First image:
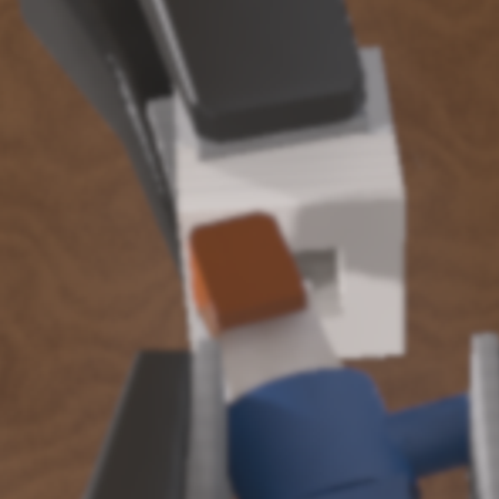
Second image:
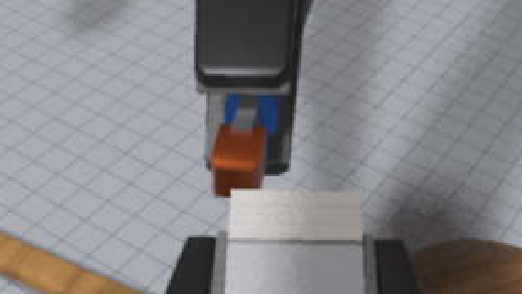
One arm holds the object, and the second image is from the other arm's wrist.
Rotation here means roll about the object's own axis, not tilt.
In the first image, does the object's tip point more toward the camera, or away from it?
Away
